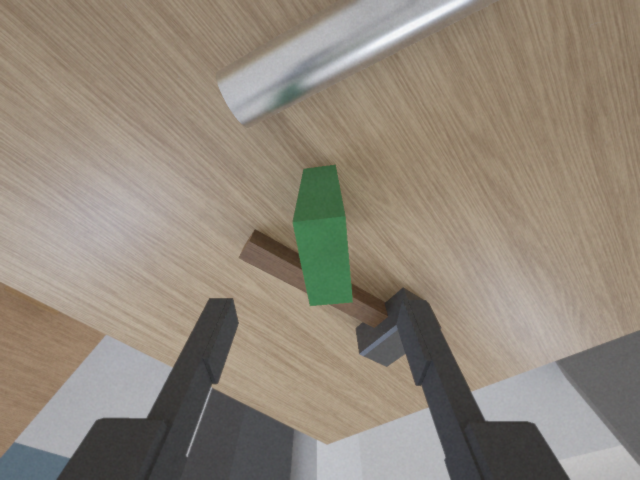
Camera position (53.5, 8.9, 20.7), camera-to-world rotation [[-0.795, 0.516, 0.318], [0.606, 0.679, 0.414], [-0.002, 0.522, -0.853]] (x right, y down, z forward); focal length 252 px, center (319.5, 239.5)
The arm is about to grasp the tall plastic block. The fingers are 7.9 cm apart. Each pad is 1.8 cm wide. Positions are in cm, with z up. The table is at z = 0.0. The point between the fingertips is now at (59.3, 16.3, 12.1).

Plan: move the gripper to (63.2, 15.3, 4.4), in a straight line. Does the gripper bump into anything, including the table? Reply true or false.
true
